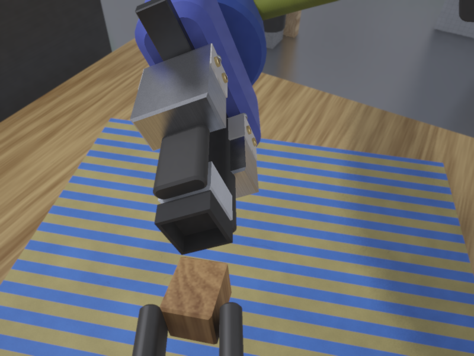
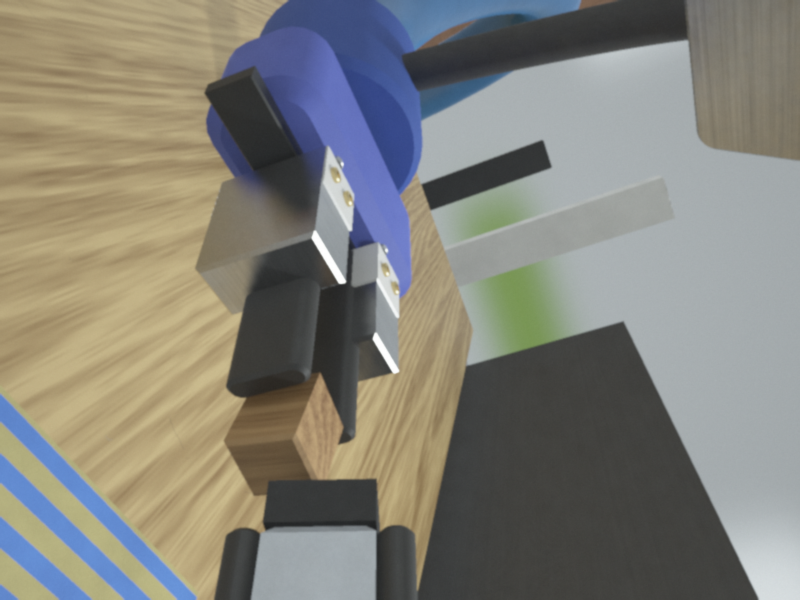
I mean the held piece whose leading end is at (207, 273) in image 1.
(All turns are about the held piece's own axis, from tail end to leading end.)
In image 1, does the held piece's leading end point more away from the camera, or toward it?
Away
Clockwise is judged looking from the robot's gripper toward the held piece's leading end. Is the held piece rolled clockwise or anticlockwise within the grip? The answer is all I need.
Anticlockwise
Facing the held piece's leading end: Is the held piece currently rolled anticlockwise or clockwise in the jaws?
Clockwise
